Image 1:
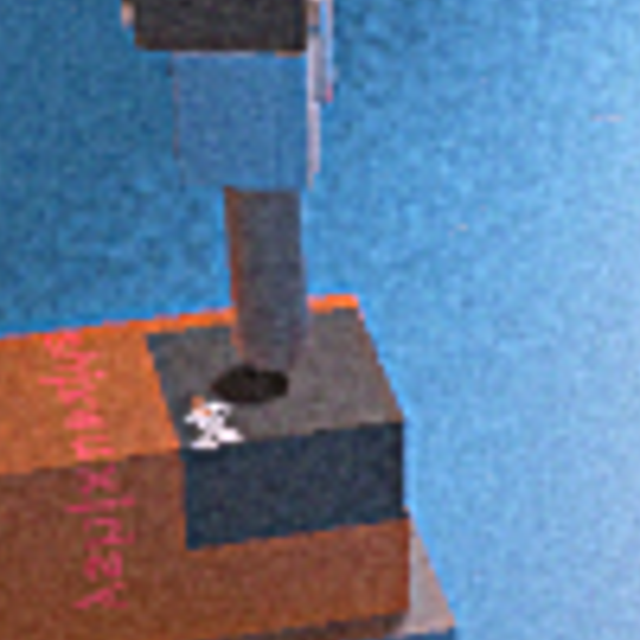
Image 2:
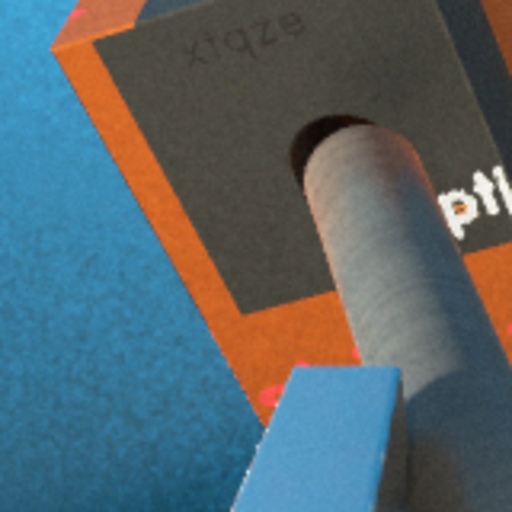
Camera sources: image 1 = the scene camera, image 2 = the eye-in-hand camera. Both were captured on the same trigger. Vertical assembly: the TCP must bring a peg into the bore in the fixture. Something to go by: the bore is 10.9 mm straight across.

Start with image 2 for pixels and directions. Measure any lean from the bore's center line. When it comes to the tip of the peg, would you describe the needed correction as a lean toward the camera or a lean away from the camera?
Toward
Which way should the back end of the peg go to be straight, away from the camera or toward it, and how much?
Away from the camera, 6.6 degrees.
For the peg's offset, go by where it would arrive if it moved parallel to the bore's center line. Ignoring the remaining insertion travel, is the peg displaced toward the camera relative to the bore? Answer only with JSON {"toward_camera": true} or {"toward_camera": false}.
{"toward_camera": true}
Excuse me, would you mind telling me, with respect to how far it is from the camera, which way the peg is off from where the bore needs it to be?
Too near the camera
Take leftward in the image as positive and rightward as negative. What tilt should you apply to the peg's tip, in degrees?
-16.3°
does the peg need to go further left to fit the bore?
yes
